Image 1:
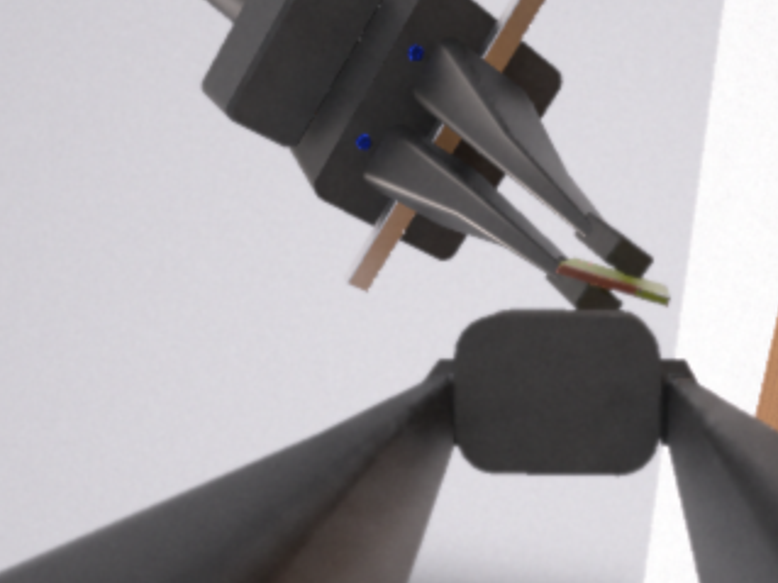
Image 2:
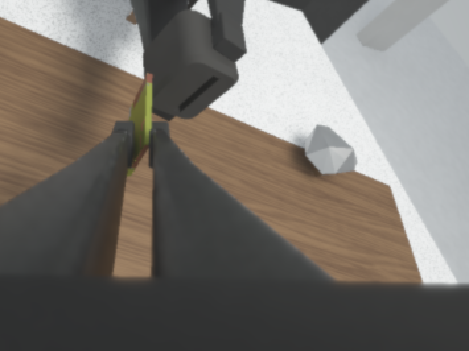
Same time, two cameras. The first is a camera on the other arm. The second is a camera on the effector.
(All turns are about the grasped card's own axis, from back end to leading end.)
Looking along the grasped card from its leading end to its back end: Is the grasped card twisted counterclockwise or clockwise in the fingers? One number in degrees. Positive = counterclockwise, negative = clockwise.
18.1
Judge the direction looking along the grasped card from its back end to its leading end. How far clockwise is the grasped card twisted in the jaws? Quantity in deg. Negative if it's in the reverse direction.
18.1
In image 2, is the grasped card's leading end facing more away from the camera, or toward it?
Away
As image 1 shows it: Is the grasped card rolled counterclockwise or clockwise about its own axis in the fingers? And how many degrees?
Counterclockwise, 18.1 deg
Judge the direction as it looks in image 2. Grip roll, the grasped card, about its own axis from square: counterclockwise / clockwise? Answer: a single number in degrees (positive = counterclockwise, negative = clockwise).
-18.1
